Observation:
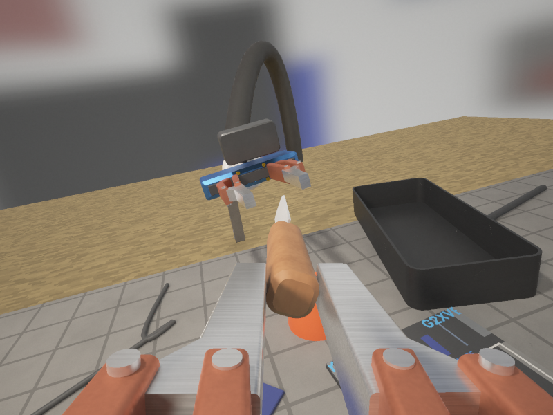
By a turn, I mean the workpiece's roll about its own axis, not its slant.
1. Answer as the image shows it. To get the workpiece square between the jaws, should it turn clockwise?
no
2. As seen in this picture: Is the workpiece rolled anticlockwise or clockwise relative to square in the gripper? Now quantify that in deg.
17° clockwise
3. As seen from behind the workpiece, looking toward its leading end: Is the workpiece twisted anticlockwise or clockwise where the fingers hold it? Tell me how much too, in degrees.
17° clockwise
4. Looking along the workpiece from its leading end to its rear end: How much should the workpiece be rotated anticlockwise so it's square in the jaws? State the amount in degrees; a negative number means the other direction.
-17
